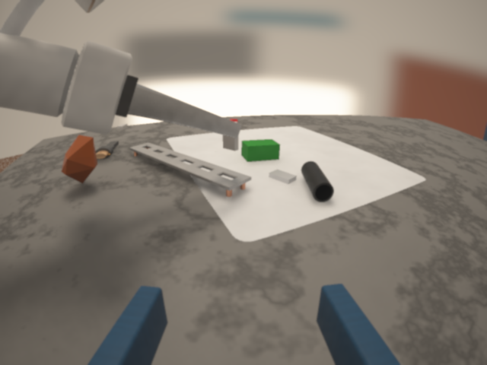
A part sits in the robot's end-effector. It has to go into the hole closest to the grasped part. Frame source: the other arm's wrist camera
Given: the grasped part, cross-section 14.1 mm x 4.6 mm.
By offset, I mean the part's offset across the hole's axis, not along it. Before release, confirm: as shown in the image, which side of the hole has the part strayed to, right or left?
Right

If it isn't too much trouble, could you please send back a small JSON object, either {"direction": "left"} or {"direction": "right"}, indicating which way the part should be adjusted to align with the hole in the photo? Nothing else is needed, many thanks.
{"direction": "left"}
